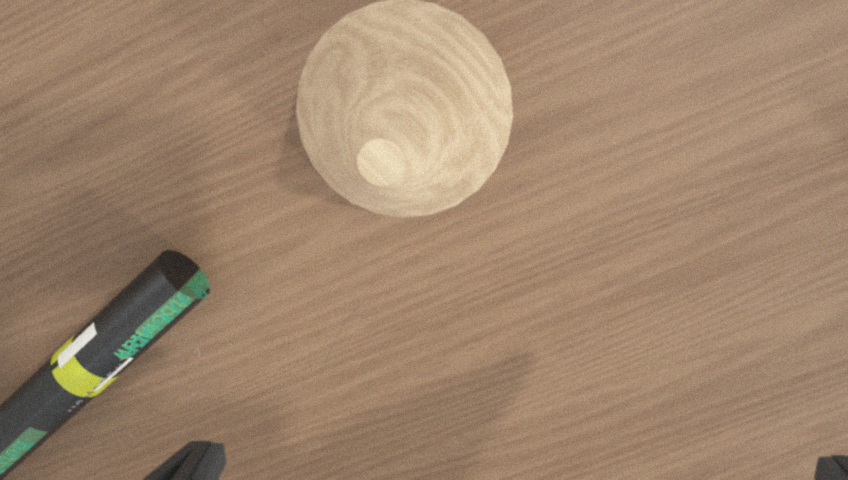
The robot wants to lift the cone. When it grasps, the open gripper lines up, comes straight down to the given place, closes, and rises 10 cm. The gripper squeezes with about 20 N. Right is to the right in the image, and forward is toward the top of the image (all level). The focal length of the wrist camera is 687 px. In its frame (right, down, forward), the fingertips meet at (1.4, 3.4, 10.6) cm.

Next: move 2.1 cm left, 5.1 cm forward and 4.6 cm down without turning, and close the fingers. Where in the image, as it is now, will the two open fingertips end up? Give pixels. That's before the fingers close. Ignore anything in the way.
(168, 84) and (630, 84)

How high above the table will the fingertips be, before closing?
3.5 cm

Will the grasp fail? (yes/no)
yes
